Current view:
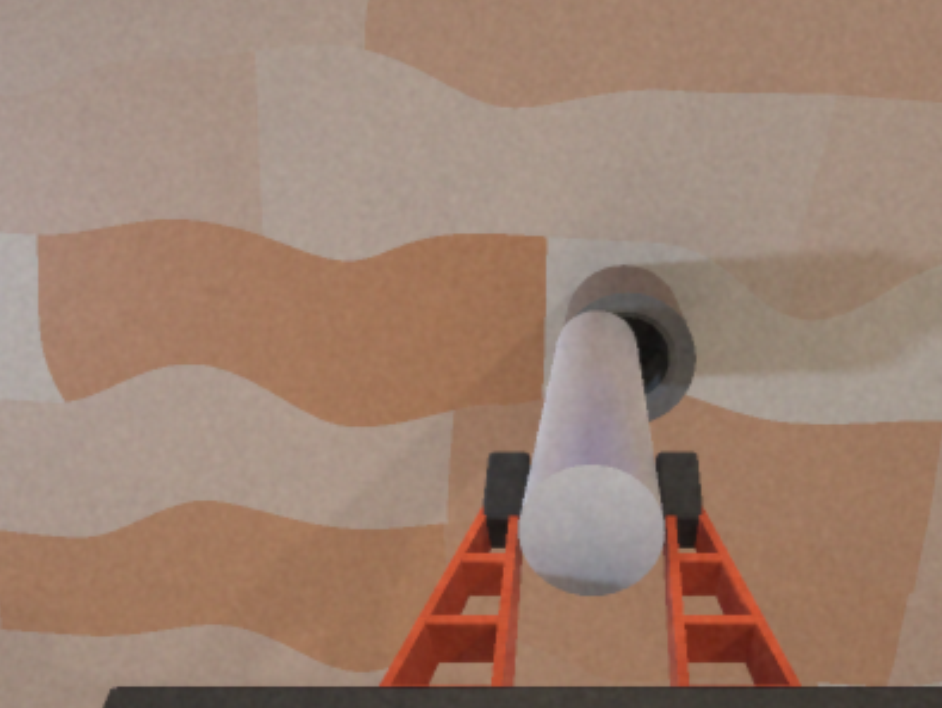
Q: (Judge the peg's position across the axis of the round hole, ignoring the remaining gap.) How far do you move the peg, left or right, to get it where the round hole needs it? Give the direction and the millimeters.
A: 8.7 mm right
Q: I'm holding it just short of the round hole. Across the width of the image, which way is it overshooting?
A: To the left.
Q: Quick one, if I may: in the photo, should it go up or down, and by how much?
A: Down, 3.2 mm
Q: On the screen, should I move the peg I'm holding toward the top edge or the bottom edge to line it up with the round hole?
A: bottom
